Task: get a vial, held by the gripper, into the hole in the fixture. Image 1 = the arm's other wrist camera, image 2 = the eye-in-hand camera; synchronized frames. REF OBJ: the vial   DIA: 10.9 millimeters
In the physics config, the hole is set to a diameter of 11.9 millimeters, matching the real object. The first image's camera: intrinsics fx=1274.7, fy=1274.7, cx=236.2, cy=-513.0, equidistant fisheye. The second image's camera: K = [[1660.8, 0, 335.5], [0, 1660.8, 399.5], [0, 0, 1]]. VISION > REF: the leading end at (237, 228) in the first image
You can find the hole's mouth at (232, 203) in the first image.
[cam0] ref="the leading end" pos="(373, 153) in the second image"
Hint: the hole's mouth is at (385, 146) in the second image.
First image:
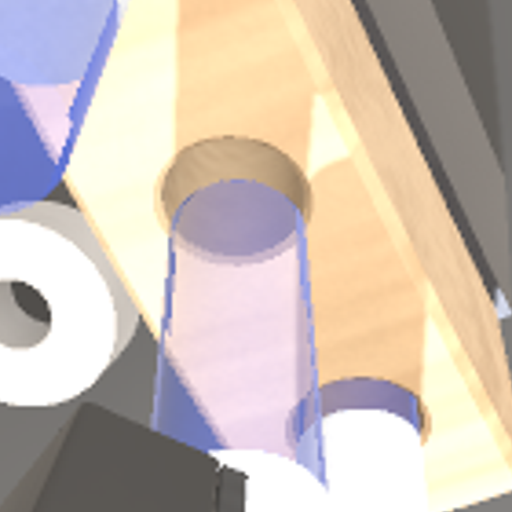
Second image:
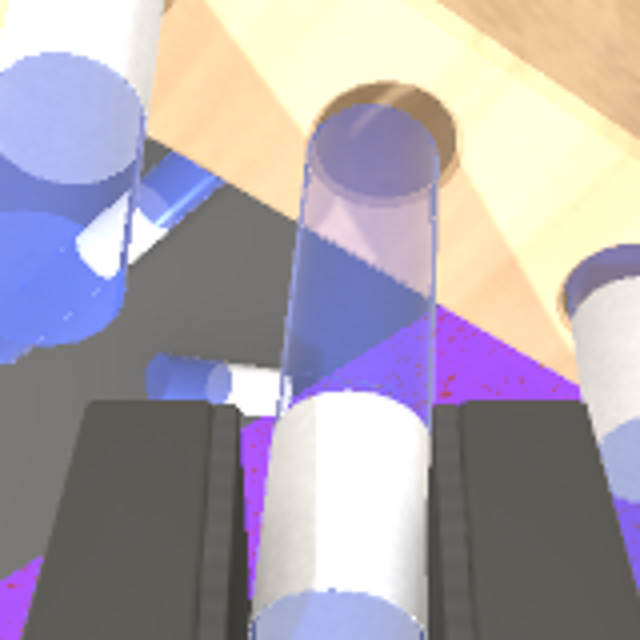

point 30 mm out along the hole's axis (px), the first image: (203, 435)
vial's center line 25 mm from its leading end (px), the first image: (236, 428)
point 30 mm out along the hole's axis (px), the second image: (394, 403)
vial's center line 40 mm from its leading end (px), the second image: (345, 527)
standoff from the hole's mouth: 2.1 mm
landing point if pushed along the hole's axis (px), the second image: (372, 138)
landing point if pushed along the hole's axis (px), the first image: (239, 215)
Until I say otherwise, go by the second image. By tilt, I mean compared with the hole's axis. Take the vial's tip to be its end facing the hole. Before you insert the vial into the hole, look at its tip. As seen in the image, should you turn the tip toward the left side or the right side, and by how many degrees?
The left side, 3 degrees
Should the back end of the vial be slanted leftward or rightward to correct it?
It should be slanted rightward.
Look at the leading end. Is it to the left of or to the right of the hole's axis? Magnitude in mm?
left, 1.0 mm
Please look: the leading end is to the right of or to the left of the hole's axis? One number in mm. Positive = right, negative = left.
-1.0
